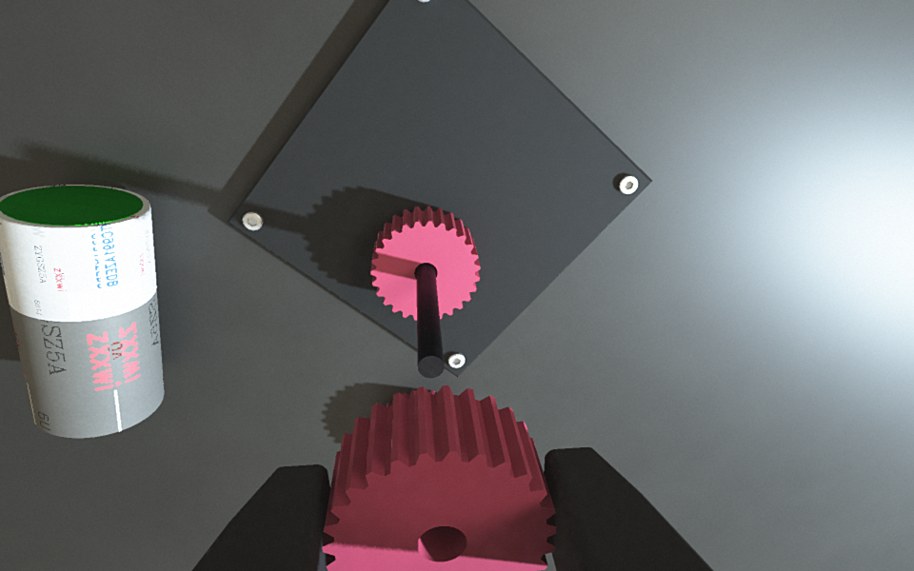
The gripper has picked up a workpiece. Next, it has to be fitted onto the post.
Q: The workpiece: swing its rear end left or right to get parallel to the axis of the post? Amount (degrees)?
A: left, 1 degree
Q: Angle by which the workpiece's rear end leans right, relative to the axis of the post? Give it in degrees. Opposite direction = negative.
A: 1
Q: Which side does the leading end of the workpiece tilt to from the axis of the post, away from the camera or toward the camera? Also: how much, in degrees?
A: away, 1 degree
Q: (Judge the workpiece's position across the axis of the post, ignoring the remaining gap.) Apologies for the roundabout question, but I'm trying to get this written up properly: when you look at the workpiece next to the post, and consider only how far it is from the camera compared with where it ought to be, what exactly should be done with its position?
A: Move it farther from the camera
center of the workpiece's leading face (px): (436,469)
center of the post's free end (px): (431,367)
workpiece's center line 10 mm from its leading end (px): (440,523)
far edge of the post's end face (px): (431,378)
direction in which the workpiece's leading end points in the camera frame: [-0.08, -0.41, 0.91]
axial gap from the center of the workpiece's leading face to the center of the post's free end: 30.4 mm
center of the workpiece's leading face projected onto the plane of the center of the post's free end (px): (430,357)
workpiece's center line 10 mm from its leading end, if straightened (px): (439,524)
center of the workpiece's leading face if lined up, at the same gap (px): (437,481)
